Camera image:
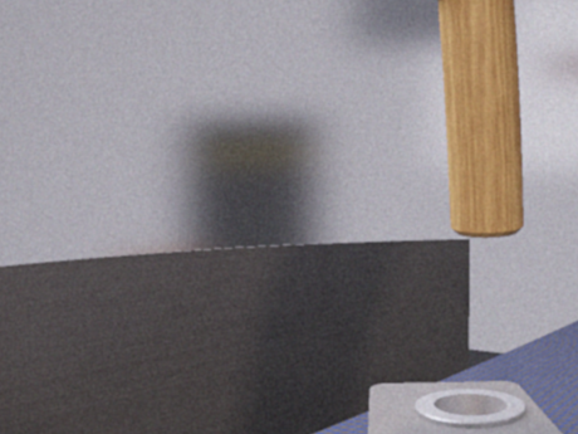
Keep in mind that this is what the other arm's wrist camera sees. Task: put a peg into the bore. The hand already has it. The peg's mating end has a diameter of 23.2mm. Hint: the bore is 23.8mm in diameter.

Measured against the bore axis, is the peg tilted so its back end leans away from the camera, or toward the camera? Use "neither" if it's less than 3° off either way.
toward
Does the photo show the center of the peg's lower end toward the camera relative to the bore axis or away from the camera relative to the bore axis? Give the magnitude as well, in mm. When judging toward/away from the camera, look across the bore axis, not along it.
away, 5.1 mm
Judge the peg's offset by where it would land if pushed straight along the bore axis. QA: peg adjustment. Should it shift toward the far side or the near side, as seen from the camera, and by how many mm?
Near side, 5.1 mm
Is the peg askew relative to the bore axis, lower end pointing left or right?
right
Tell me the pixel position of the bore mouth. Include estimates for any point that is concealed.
(470, 404)
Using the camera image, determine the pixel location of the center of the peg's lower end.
(487, 232)
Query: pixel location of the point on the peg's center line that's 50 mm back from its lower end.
(480, 72)
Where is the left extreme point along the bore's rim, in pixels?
(433, 403)
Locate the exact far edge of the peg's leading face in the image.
(486, 226)
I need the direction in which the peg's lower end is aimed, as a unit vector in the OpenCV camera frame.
[0.06, 0.94, 0.32]
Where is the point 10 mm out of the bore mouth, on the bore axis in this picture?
(471, 373)
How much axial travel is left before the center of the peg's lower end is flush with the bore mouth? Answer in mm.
54.4 mm
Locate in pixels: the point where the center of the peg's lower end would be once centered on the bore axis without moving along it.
(472, 232)
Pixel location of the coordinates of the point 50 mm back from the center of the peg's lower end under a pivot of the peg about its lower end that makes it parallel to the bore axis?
(485, 77)
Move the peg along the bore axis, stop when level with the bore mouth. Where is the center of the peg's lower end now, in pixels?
(484, 399)
